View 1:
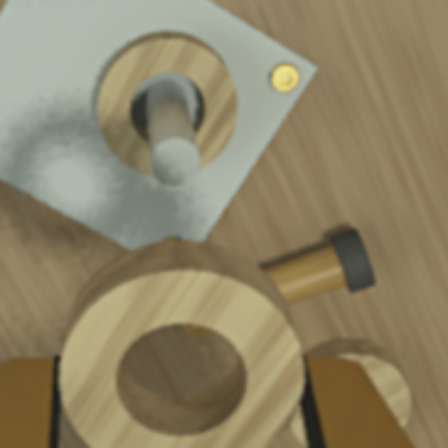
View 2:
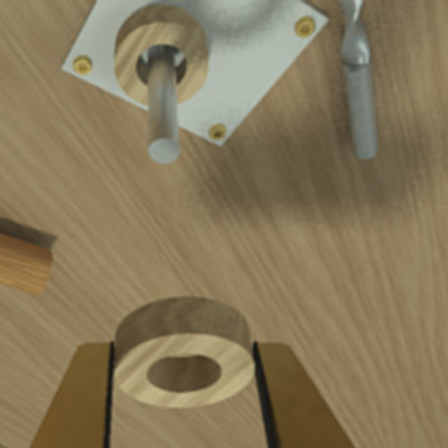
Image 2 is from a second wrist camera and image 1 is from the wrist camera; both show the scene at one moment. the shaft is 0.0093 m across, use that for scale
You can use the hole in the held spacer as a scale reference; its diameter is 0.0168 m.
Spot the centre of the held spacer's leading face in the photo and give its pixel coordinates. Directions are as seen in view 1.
(178, 344)
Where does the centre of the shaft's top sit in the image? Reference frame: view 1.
(175, 162)
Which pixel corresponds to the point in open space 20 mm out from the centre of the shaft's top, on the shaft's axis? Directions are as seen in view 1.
(180, 195)
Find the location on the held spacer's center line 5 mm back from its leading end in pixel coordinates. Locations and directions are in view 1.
(180, 362)
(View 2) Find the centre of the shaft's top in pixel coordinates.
(164, 151)
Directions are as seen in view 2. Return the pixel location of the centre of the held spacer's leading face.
(181, 337)
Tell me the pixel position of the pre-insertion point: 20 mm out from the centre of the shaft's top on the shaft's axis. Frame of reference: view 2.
(165, 200)
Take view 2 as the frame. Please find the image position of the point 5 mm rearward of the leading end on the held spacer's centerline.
(183, 355)
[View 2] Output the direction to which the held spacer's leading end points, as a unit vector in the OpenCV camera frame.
[-0.02, -0.83, 0.56]
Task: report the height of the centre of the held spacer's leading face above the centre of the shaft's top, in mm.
68.3
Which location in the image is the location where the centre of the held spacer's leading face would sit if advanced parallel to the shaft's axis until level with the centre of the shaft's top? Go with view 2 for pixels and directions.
(172, 137)
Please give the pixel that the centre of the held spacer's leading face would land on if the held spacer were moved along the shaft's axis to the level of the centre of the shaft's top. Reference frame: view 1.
(162, 188)
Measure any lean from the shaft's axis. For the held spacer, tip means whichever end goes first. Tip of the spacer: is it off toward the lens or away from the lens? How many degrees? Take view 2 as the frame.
Away from the lens, 2°
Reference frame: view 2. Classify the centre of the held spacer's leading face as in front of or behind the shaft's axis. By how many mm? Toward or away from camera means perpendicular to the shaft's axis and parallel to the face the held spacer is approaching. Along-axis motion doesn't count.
4.9 mm in front
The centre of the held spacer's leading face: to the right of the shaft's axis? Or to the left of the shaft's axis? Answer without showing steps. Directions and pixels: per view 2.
right
